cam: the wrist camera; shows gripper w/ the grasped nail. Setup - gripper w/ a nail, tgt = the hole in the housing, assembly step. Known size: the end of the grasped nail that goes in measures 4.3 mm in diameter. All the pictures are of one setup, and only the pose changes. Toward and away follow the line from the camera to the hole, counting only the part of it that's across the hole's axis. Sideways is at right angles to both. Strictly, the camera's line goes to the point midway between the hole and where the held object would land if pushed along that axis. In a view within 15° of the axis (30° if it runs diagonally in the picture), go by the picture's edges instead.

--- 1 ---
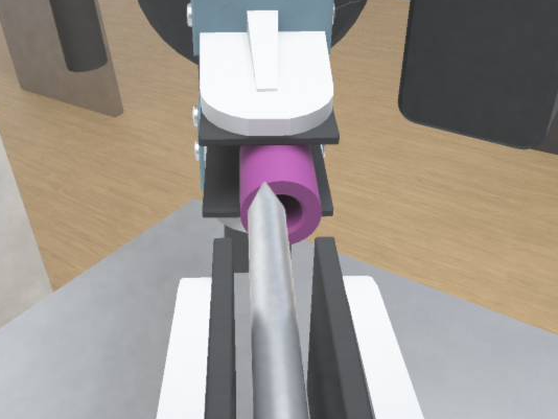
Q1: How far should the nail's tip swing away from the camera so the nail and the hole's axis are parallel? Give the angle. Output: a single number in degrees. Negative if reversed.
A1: -3
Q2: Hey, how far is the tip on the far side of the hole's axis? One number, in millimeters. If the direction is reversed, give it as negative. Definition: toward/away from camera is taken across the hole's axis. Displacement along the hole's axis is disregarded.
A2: -7
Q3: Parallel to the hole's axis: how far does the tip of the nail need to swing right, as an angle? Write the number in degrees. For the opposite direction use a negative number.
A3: 0
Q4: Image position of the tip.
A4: (264, 184)
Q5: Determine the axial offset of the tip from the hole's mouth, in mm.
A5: 3 mm

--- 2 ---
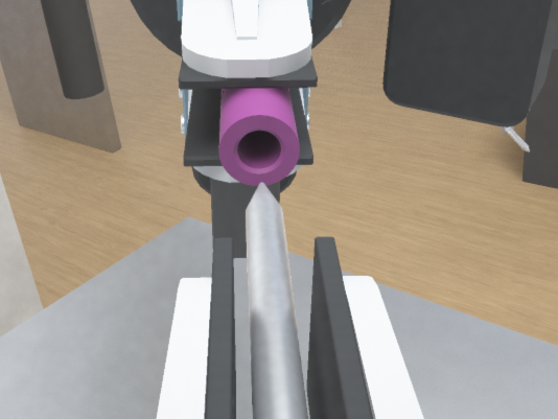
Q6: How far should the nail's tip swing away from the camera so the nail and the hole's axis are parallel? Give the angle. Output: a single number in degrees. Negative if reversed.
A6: 0
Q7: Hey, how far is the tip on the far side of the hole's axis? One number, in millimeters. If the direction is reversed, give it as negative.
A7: 0
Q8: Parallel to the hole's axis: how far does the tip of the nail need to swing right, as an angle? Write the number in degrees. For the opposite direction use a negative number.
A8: 0
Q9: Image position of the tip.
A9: (261, 184)
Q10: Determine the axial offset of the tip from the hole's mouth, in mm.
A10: 8 mm

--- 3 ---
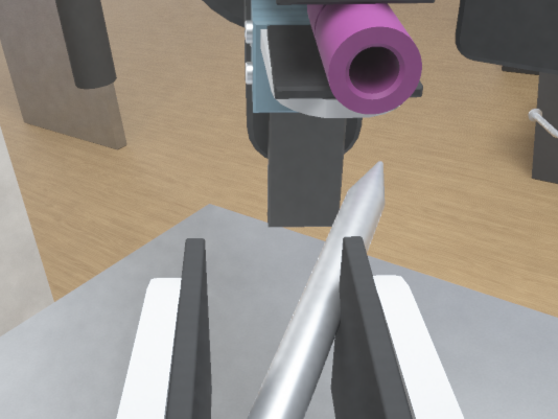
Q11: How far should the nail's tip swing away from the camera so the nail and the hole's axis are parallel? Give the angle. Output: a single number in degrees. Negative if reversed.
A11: 1
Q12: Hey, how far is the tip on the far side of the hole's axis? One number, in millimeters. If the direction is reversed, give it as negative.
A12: 9
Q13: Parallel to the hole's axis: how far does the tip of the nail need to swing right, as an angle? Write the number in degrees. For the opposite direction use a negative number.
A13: -27
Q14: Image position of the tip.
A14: (380, 163)
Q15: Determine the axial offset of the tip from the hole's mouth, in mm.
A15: 5 mm

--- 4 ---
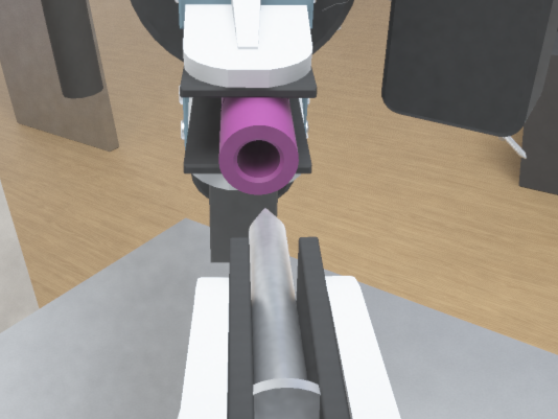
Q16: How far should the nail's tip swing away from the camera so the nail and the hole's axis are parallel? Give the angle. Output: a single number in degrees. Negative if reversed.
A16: -10
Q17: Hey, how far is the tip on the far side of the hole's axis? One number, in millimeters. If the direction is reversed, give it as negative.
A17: 2
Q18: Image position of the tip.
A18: (265, 210)
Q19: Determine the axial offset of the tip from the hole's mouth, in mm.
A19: 9 mm

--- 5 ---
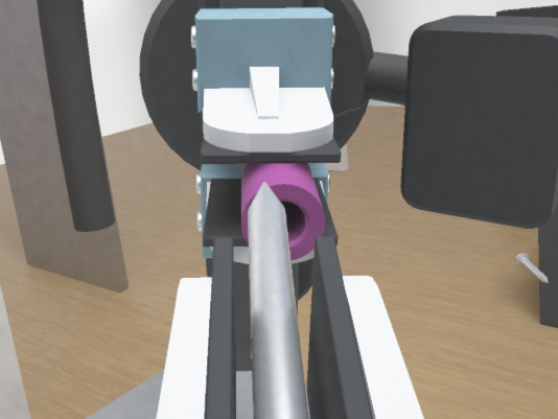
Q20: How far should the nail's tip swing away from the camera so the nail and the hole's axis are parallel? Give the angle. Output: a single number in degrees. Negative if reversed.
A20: 12
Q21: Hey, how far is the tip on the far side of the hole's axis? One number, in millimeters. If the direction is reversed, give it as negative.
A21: -6
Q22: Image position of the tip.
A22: (264, 184)
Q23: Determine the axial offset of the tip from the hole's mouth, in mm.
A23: 2 mm

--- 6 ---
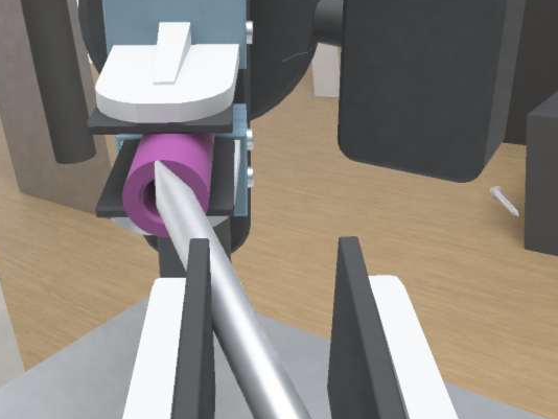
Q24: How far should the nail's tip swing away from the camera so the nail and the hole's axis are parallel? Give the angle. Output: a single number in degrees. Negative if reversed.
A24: 13
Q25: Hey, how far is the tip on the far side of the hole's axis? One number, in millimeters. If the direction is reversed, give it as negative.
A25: -6
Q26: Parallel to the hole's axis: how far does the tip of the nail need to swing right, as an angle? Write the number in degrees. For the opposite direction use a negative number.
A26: 27
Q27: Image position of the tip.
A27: (157, 162)
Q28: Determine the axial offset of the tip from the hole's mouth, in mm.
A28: 4 mm

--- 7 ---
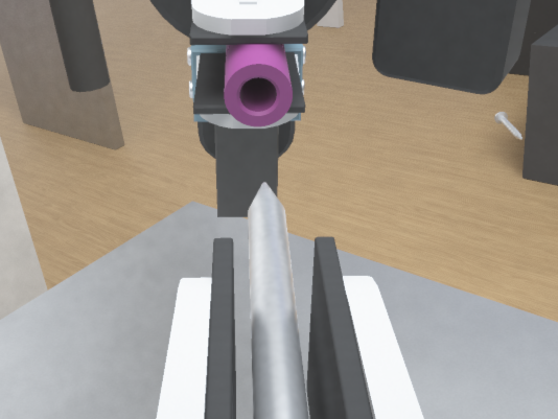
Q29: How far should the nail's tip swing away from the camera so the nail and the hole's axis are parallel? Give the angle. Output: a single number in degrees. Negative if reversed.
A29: 0
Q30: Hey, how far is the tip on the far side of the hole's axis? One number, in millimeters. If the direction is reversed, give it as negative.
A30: 0
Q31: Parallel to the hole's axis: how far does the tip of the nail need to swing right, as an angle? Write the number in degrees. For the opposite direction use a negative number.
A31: 0
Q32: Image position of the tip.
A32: (264, 184)
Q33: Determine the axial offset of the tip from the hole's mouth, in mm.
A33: 27 mm
